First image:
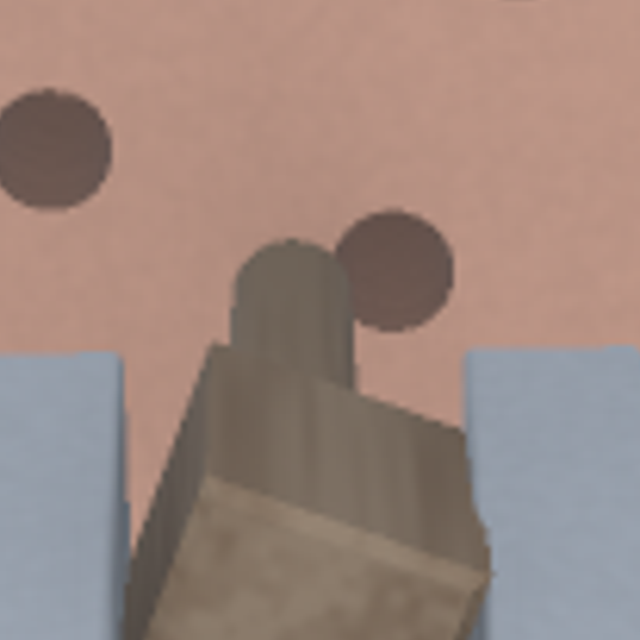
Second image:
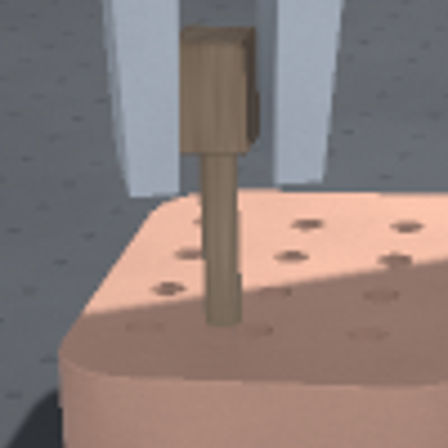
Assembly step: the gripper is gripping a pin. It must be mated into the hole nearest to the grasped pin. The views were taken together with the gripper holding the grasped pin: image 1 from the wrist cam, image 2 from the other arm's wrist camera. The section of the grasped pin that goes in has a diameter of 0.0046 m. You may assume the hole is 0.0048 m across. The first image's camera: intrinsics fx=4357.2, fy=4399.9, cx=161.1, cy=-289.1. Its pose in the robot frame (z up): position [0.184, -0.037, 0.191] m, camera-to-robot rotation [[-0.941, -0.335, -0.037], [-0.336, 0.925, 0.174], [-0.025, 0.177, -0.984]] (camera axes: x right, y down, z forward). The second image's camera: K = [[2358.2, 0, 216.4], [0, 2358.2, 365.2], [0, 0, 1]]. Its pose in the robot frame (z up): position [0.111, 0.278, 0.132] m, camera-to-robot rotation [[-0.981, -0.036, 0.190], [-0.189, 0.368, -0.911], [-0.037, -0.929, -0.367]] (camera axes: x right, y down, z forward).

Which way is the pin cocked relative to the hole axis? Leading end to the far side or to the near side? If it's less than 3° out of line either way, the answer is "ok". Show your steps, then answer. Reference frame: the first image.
Leading end at (291, 297)
30 mm back along its center line: (296, 593)
If it were straight, that would be at (296, 593)
The difference has a component of 0.0 px to the near side
At about 30.43 px/mm, that's 0.0 / 30.43 = 0.0 mm
Its back end leans asin(0.0 / 30) = 0° that way
Final answer: ok
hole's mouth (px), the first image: (392, 271)
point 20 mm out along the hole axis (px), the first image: (408, 450)
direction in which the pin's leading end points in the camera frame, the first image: [0.02, -0.18, 0.98]
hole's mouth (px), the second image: (254, 330)
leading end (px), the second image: (223, 320)
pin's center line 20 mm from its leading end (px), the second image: (217, 164)
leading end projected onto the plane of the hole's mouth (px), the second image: (224, 334)
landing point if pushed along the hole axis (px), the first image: (291, 282)
